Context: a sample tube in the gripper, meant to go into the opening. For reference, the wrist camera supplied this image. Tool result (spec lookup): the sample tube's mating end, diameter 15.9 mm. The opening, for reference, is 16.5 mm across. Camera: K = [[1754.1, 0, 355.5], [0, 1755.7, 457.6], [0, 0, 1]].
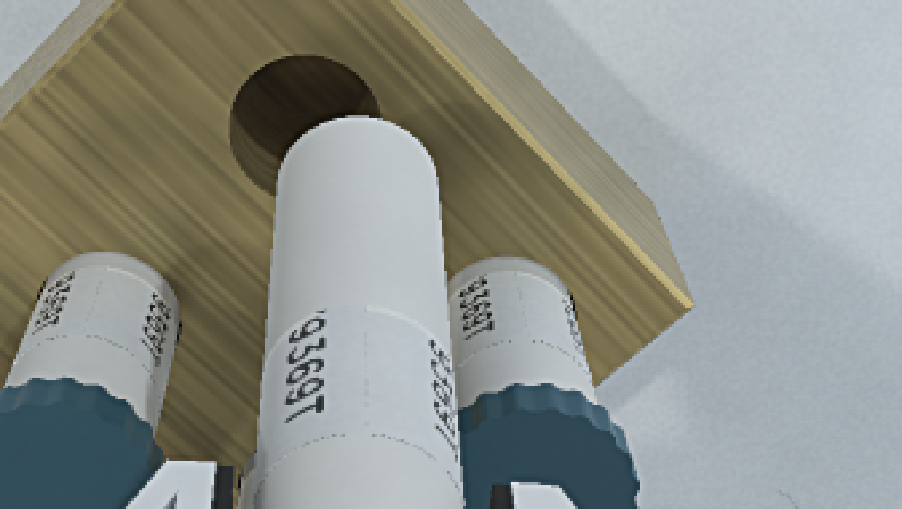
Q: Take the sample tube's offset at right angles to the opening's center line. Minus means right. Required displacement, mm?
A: 5.6 mm
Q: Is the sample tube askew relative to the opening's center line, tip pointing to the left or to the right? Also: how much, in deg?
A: 1° left
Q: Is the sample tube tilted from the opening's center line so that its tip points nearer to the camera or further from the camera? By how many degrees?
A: 8° nearer
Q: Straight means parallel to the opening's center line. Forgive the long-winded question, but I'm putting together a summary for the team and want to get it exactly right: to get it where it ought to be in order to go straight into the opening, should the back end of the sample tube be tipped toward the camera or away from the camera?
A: Toward
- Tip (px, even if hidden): (357, 185)
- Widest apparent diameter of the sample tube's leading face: 144 px
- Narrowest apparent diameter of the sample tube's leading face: 128 px
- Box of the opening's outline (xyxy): [228, 55, 382, 203]
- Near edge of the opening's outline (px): (308, 54)
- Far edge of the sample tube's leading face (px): (353, 248)
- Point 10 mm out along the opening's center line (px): (302, 162)
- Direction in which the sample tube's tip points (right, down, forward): [0.00, -0.60, 0.80]
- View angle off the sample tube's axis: 28°
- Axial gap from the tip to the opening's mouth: 16.2 mm
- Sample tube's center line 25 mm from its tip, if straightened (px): (356, 286)
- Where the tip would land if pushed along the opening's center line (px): (358, 132)
